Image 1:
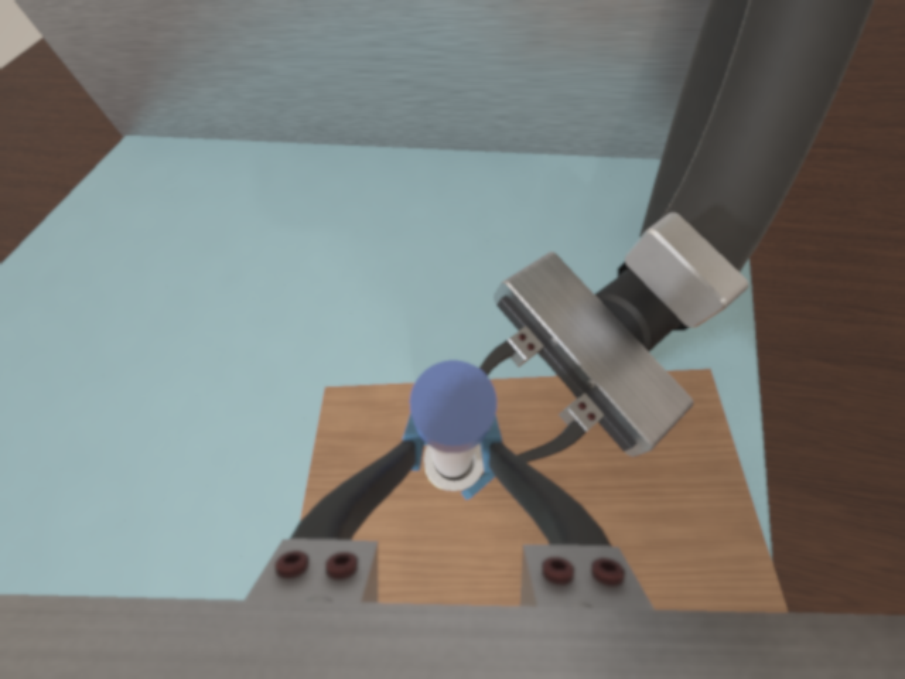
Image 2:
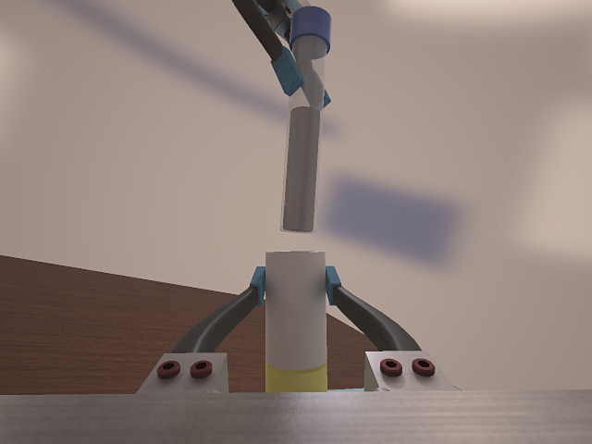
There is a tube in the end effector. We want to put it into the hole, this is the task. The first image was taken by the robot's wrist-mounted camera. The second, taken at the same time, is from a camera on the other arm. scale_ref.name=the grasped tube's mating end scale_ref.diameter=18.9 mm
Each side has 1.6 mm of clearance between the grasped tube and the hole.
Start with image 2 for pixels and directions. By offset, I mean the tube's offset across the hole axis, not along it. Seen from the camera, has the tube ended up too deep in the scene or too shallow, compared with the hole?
Too deep
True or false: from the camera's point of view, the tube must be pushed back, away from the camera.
False
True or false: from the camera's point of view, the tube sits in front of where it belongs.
False
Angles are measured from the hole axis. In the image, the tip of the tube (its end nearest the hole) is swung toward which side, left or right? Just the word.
left
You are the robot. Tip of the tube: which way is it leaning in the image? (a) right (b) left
b
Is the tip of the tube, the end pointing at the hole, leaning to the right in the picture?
No
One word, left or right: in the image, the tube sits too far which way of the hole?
right
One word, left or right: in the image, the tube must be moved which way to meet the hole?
left
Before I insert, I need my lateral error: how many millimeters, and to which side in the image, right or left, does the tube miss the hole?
1 mm, right
